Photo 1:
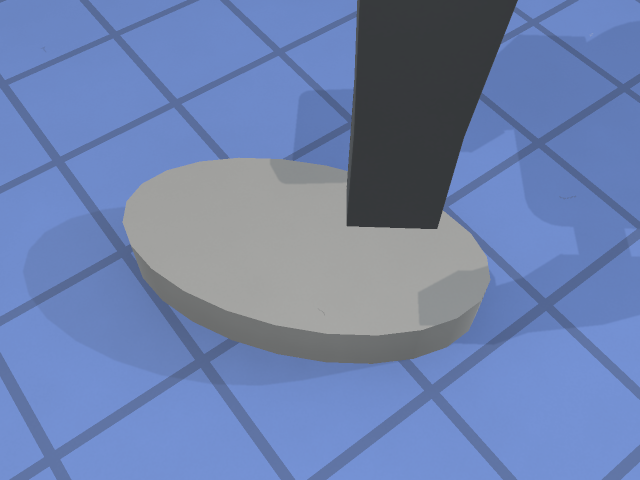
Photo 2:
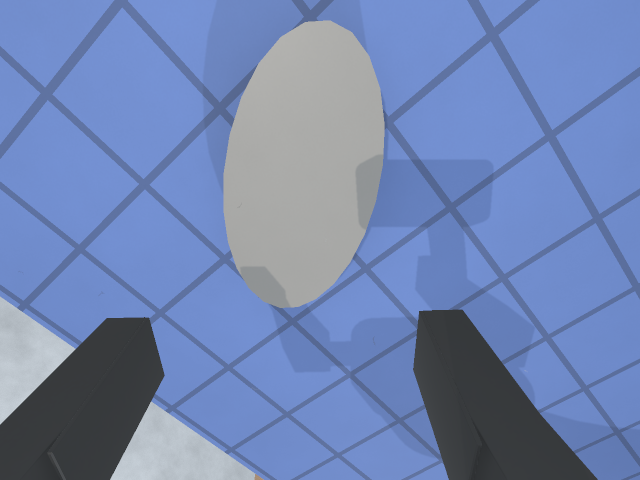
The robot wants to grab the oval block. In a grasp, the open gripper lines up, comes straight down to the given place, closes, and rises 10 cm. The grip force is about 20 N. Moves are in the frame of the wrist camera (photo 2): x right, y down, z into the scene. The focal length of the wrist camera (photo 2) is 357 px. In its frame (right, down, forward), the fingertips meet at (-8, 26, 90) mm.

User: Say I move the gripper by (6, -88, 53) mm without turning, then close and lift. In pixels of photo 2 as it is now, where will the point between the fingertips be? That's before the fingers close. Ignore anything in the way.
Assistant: (313, 86)

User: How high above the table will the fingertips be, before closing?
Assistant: 6 mm

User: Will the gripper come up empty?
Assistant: No.
